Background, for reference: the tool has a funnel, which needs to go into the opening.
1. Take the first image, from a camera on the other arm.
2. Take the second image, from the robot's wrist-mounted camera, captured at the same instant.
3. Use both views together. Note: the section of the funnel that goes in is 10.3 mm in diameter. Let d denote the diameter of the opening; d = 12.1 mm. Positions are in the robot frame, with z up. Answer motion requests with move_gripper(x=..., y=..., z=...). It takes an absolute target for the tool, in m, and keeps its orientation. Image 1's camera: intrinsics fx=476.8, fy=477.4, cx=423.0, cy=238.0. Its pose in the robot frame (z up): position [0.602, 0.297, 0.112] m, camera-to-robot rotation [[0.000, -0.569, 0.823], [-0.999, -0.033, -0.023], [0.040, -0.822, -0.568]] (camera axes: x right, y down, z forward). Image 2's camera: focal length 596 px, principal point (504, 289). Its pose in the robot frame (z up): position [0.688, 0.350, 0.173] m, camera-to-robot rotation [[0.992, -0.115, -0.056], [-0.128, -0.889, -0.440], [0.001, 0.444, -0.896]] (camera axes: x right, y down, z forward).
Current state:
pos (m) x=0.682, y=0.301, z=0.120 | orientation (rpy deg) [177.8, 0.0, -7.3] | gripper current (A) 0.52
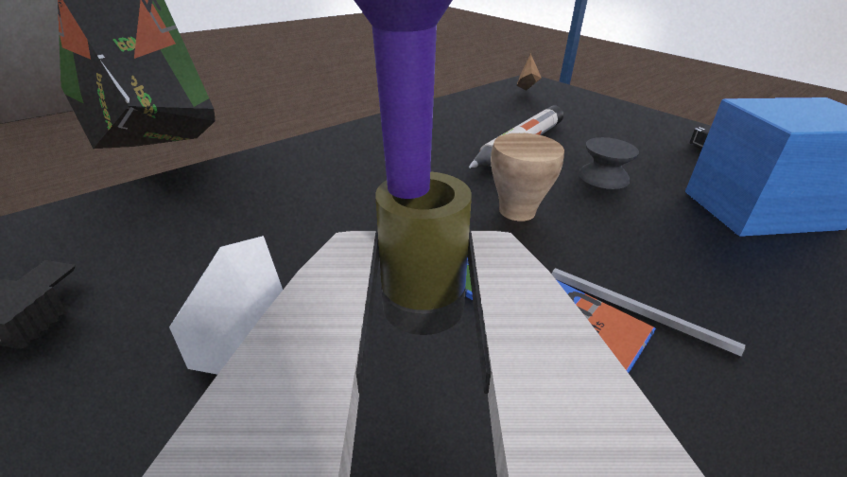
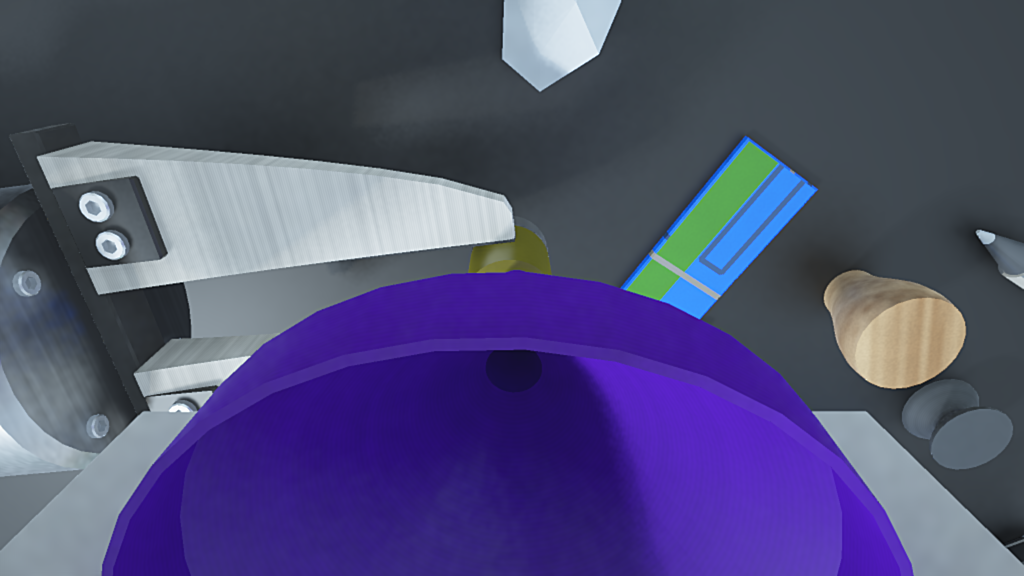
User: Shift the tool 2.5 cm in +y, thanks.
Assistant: move_gripper(x=0.682, y=0.326, z=0.120)
